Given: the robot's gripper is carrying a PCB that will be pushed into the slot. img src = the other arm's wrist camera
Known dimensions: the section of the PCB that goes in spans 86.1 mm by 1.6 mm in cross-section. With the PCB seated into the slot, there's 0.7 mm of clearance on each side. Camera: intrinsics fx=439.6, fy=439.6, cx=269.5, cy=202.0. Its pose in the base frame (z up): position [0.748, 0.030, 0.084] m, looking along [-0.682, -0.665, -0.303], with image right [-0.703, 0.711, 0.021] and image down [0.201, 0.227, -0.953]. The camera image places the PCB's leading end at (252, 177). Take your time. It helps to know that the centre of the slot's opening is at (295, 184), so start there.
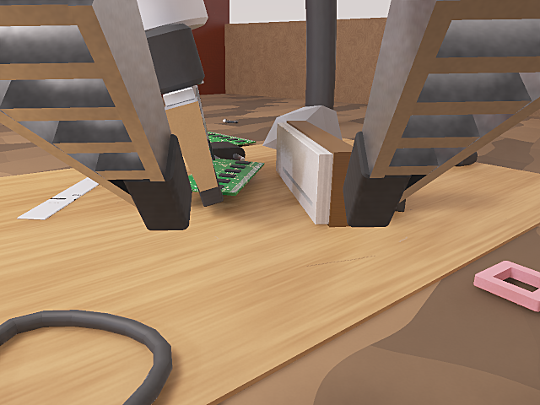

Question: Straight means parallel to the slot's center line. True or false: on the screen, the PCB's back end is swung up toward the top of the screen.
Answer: True
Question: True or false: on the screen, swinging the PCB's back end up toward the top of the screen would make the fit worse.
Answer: True
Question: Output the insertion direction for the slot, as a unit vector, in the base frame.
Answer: [-0.81, 0.59, 0.00]
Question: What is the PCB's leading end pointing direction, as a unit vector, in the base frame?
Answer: [-0.56, 0.83, -0.03]
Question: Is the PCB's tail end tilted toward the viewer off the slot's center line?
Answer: no
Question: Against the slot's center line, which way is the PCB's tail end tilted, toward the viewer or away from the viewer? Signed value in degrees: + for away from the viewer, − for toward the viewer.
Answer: 19
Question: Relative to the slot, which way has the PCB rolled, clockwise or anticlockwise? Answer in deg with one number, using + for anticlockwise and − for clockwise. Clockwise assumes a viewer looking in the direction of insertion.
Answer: 0
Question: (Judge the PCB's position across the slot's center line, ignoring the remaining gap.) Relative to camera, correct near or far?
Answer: Near
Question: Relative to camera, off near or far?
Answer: Far
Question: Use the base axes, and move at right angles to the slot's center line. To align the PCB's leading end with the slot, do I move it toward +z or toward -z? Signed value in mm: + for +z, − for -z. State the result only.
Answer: -0.5
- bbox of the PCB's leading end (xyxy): [236, 163, 264, 195]
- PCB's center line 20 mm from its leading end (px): (223, 174)
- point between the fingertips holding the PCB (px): (211, 181)
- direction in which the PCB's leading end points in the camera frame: [0.98, 0.10, -0.16]
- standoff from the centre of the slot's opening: 25.9 mm
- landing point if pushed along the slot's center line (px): (290, 176)
